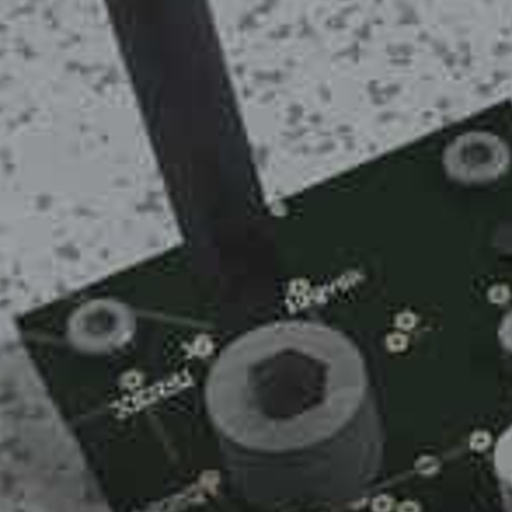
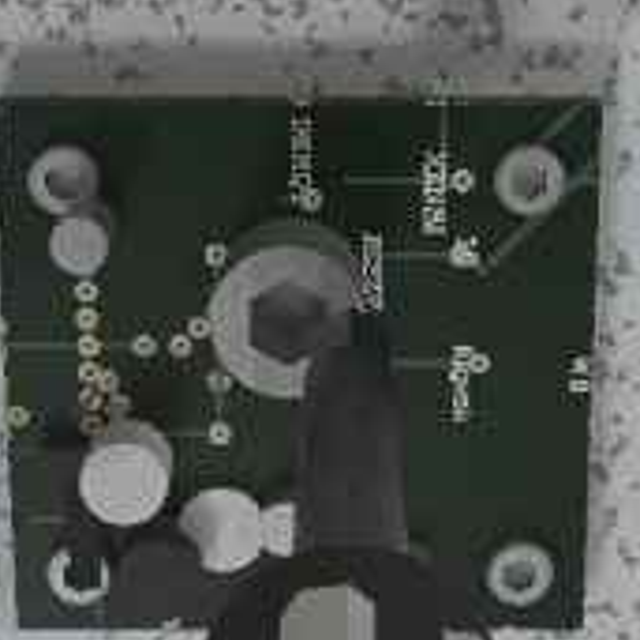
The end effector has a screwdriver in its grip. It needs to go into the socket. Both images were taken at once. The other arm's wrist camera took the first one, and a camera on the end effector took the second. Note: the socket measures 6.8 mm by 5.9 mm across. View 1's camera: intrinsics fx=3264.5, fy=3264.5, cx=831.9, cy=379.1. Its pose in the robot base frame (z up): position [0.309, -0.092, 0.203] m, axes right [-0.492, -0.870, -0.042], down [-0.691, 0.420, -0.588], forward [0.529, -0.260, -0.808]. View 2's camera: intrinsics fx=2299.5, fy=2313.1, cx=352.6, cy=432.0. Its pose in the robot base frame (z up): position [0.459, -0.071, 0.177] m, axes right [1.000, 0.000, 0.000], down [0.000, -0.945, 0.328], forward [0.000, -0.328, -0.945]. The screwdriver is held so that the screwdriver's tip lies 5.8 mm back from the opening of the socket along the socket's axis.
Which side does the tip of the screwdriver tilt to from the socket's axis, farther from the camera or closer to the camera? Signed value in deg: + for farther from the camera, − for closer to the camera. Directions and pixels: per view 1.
0

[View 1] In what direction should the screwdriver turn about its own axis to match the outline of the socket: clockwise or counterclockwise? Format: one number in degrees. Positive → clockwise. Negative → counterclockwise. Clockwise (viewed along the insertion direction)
0

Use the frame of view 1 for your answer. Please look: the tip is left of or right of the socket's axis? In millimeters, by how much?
1 mm left

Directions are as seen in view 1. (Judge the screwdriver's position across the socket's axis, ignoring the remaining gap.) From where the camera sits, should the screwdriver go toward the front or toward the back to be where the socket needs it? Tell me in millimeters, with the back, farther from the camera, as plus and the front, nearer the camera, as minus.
-5 mm

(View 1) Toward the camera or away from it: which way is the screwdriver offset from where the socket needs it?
Away

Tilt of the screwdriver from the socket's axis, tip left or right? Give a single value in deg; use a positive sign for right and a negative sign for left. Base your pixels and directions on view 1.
0
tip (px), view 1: (246, 292)
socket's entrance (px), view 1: (285, 384)
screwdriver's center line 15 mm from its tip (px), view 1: (205, 158)
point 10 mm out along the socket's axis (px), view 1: (260, 301)
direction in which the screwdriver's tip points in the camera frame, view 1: [0.04, 0.59, 0.81]
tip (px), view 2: (350, 346)
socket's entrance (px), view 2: (288, 323)
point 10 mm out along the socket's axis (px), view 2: (284, 363)
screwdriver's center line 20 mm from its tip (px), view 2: (349, 439)
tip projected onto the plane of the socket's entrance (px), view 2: (350, 323)
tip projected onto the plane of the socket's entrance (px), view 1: (261, 341)
